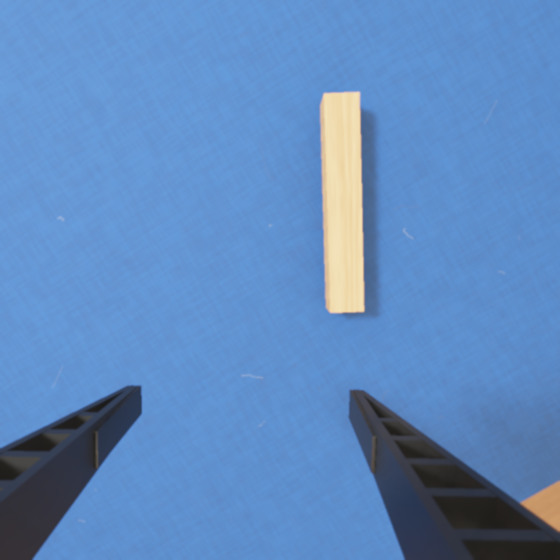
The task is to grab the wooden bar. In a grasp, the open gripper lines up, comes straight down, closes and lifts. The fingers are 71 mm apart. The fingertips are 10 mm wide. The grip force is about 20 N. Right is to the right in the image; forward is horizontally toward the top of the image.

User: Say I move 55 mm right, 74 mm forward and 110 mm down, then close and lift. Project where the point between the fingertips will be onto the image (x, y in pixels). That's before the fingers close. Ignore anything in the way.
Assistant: [351, 210]

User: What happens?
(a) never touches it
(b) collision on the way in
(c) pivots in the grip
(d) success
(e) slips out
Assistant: a
